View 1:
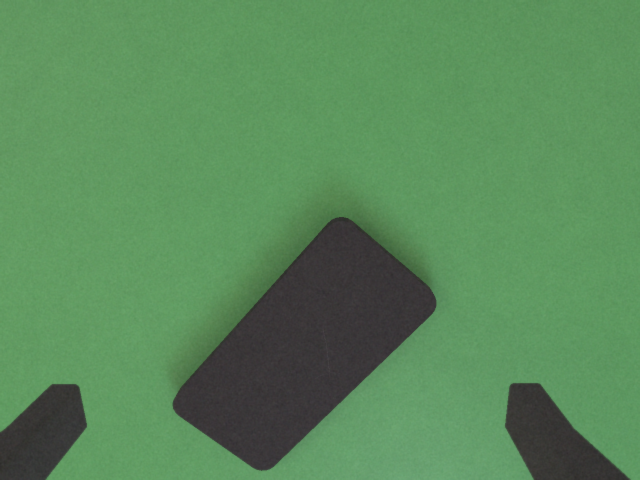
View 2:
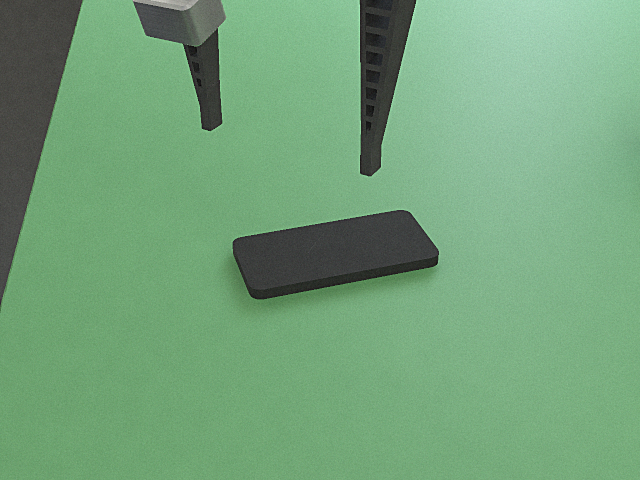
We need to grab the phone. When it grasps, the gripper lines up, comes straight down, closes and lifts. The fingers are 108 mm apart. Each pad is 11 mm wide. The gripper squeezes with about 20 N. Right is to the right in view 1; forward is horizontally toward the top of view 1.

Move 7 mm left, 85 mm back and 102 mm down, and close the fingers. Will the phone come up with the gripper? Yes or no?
No
